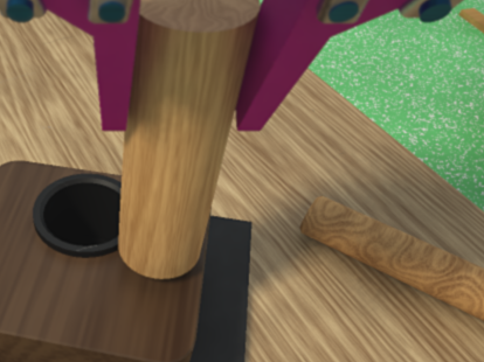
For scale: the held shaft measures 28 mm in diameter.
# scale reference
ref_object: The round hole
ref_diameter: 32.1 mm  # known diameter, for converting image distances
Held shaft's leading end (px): (159, 246)
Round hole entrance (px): (86, 210)
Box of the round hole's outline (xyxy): [43, 180, 129, 243]
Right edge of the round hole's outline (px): (130, 212)
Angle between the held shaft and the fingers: 25°
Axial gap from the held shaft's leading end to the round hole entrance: 2.3 mm
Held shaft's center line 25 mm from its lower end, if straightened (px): (166, 193)
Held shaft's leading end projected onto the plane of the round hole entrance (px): (158, 250)
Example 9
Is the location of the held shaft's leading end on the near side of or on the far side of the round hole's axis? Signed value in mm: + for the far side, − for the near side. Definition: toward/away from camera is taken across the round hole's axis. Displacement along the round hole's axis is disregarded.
-17.3
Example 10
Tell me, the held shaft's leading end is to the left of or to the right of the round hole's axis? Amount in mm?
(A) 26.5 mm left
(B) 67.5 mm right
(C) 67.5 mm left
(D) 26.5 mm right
D
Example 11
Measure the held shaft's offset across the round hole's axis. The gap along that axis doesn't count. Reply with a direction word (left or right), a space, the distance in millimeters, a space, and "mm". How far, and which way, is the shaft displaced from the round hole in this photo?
right 26.5 mm
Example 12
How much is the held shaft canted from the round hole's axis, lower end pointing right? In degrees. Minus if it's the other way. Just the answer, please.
0
